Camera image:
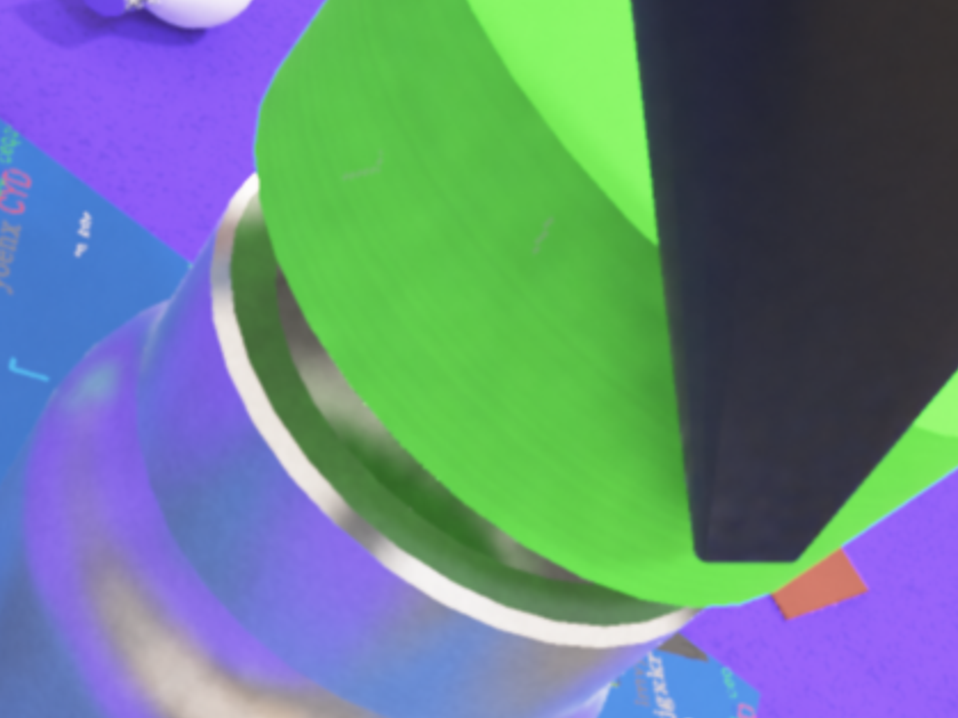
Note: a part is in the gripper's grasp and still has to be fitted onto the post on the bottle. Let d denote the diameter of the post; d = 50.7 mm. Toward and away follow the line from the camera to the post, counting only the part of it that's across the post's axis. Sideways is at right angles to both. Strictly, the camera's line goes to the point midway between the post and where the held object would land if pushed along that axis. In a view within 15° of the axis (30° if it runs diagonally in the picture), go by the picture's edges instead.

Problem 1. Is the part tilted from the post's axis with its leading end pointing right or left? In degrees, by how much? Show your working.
Leading end at (574, 290)
10 mm back along its center line: (657, 209)
If it were straight, that would be at (651, 205)
The difference has a component of 7.3 px right
At about 13.56 px/mm, that's 7.3 / 13.56 = 0.5 mm
Its top leans asin(0.5 / 10) = 3° that way, so its leading end points left
So: 3° left

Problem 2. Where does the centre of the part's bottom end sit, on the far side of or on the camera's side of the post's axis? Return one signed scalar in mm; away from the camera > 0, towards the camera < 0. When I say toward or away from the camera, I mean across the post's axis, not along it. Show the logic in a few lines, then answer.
Leading end at (574, 290), post at (511, 360)
Gap along the axis ≈ 9.0 mm
Pushed straight on, it lands at (512, 360)
Its miss has a component of 0.5 px away from the camera
Scale that way ≈ 7.19 px/mm
Offset = 0.5 / 7.19 = 0.1 mm
So: 0.1
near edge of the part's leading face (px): (418, 466)
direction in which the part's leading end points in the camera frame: [-0.62, 0.57, 0.54]
